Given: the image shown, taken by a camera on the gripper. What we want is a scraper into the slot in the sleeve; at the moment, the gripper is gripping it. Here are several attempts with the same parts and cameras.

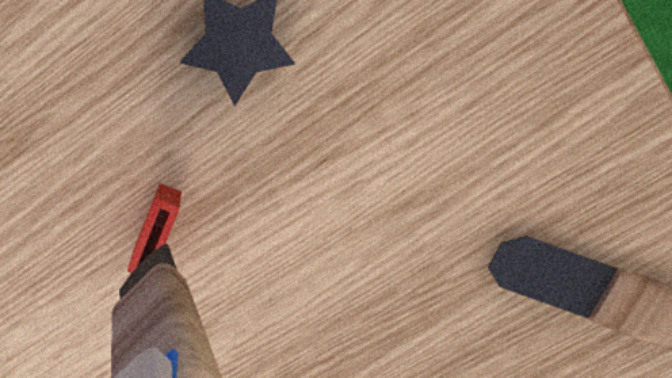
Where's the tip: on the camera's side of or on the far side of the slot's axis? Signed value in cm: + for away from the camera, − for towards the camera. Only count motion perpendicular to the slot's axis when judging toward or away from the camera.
0.09

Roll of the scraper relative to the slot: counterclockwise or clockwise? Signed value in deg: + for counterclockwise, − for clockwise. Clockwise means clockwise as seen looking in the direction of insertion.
-23

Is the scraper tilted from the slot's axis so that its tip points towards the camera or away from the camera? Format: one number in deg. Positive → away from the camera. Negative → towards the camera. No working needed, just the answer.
5

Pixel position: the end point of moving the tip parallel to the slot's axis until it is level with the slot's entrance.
(148, 241)

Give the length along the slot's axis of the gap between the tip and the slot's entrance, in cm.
2.82

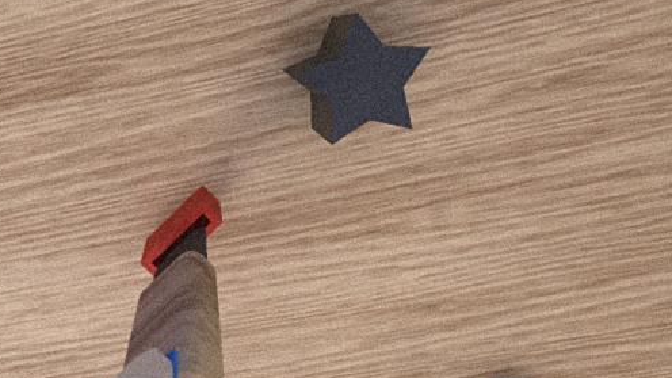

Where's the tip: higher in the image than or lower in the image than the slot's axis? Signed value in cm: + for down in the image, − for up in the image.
0.00

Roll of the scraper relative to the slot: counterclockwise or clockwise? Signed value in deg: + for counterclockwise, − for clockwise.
0

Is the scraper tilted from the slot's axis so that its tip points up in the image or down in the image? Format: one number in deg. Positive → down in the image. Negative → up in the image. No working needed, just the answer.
0

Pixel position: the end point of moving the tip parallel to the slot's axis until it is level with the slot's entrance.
(180, 242)

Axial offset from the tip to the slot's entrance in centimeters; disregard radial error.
Unclear when looking along the axis: probably 0.00 to 1.50 cm. A look from the side would help.

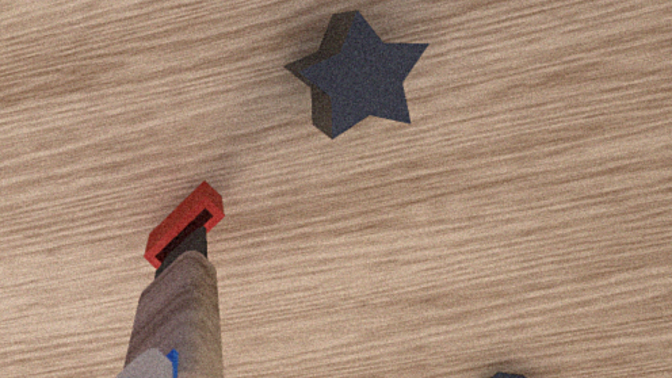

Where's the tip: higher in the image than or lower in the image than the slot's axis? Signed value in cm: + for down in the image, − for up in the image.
0.07

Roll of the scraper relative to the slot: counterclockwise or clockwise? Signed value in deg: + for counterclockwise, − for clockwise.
0

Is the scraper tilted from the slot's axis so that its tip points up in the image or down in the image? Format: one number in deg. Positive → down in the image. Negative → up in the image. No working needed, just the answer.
0

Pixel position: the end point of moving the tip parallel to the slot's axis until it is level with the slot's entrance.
(181, 238)

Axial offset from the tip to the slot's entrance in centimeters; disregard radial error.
Unclear when looking along the axis: probably 0.00 to 2.00 cm. A look from the side would help.

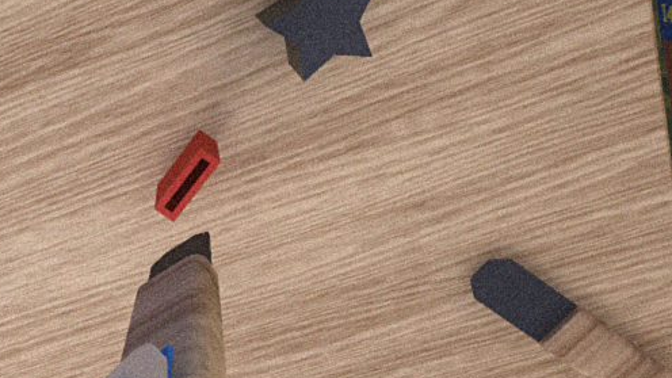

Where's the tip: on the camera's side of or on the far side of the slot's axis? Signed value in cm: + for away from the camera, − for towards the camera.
0.70

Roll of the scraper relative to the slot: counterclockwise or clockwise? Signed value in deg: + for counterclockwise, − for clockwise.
-20

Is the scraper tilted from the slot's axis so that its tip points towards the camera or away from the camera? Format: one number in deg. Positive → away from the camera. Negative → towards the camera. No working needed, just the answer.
6

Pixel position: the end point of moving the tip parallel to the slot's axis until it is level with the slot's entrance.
(181, 202)

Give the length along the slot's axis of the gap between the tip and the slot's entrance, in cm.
4.68
